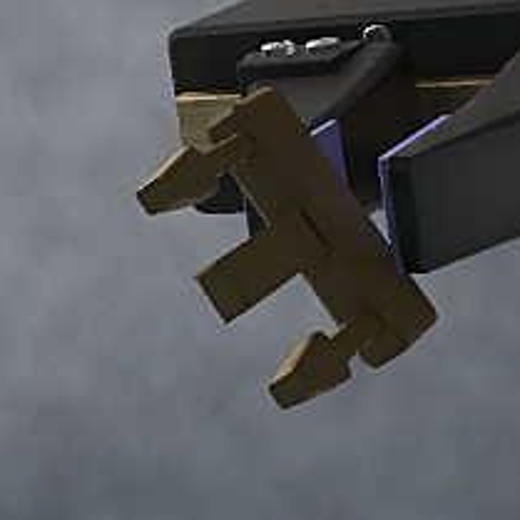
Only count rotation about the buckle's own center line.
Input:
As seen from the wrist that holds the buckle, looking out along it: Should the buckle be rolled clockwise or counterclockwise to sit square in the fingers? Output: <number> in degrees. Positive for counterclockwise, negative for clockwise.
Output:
30
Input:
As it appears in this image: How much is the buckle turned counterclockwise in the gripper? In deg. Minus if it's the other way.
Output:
30
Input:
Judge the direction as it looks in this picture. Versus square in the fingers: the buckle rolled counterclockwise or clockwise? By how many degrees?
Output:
counterclockwise, 30°
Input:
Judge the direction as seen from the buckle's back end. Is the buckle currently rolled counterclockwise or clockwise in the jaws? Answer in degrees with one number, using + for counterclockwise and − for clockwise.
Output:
-30
